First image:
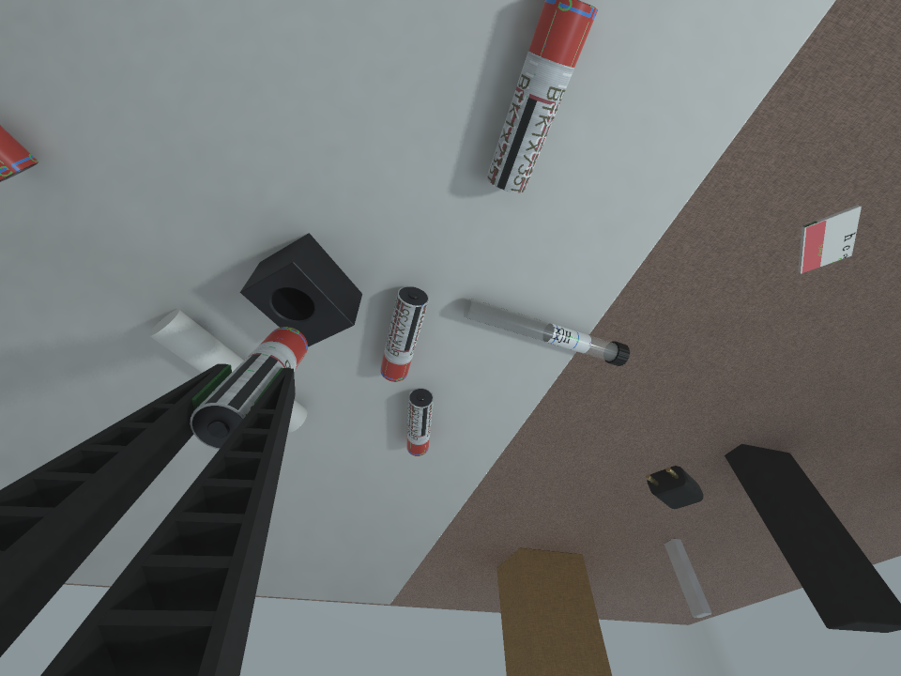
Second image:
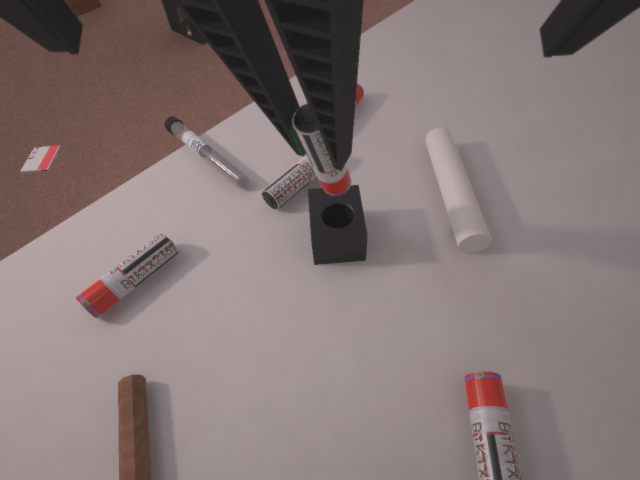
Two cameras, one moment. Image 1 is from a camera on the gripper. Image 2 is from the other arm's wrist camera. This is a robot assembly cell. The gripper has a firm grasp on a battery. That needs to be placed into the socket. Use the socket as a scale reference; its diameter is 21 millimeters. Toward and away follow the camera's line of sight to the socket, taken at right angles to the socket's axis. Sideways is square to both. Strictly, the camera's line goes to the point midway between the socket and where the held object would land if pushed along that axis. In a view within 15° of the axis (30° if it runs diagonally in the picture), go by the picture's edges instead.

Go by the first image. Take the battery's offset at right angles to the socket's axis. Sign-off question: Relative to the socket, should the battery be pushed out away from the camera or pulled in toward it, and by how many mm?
In toward the camera, 3 mm

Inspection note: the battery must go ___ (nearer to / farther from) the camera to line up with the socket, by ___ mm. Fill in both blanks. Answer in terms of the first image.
Nearer to, 3 mm

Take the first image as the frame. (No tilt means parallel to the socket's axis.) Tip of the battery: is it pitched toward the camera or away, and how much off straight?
Away, 18°

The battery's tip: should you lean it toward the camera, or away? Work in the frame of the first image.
toward

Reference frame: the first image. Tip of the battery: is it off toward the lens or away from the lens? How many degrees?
Away from the lens, 18°

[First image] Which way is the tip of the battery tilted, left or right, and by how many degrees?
Right, 8 degrees

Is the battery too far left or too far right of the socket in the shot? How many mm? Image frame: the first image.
Right, 5 mm

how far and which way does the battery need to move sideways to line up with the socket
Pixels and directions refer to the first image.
5 mm left
